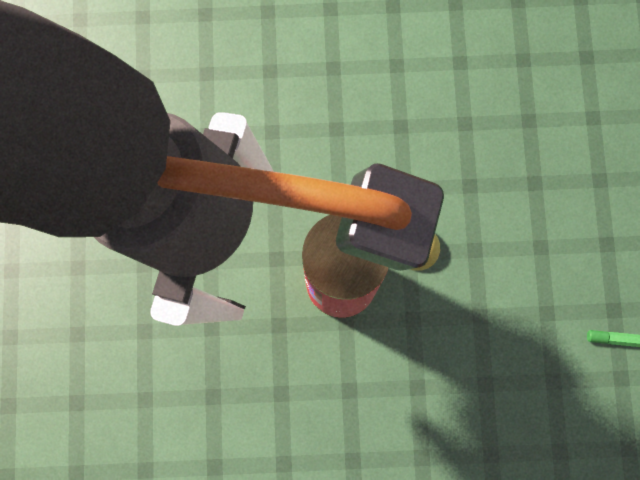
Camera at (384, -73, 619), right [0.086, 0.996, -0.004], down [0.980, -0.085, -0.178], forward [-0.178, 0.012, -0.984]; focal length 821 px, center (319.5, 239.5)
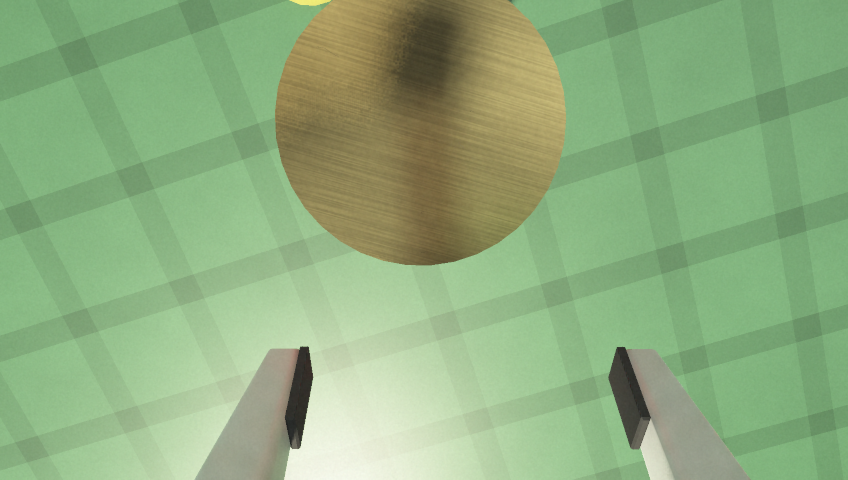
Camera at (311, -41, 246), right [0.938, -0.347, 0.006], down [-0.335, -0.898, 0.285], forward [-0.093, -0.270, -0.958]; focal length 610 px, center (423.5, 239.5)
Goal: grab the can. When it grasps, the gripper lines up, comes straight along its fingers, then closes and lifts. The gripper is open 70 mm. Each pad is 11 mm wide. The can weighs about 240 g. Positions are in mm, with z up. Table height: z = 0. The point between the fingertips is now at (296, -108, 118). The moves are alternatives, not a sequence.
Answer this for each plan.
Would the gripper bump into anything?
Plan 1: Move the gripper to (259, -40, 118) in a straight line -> Yes
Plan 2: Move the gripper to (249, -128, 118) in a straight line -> No
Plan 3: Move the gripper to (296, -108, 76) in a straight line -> No
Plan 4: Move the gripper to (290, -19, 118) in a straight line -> Yes
